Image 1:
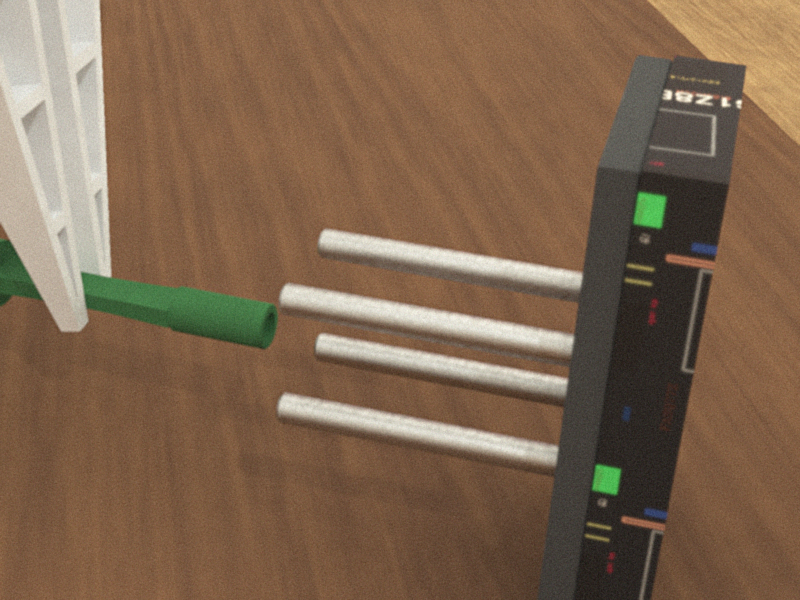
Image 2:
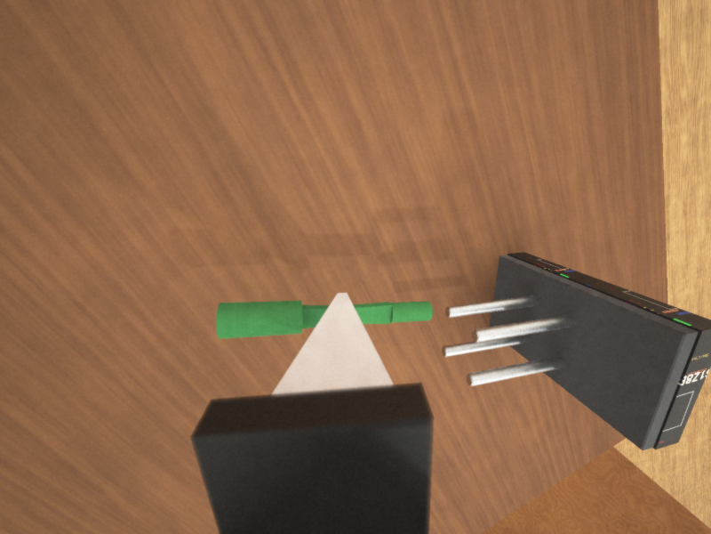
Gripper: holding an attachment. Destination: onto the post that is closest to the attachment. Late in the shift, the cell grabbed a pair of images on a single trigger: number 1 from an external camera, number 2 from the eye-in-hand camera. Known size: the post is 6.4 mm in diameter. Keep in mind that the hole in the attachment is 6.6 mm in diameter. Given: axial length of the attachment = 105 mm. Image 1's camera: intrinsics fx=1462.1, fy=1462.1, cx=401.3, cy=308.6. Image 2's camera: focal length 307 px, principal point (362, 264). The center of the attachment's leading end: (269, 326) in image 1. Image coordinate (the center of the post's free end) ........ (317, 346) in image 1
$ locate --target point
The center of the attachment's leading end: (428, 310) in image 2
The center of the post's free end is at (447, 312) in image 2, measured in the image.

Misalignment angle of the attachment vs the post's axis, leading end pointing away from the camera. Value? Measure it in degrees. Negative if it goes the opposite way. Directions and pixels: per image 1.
-4

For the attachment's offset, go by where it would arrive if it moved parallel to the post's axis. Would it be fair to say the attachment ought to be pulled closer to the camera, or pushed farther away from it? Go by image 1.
pulled

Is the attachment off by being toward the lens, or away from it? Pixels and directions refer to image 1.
Away from the lens, 2.2 mm.
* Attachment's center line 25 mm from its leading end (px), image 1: (168, 306)
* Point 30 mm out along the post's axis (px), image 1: (189, 322)
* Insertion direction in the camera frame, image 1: [0.97, 0.17, -0.19]
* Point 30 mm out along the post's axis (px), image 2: (397, 319)
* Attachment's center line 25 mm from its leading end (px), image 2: (384, 312)
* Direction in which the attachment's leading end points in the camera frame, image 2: [0.97, -0.01, 0.24]
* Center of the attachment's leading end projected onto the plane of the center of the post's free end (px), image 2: (448, 308)
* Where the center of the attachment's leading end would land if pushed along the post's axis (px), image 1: (321, 336)

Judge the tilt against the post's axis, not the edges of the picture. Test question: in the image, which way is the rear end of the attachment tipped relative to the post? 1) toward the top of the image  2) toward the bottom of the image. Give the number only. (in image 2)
1

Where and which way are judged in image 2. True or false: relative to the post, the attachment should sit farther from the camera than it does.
True

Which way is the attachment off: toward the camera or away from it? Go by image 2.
Toward the camera, 2.3 mm.
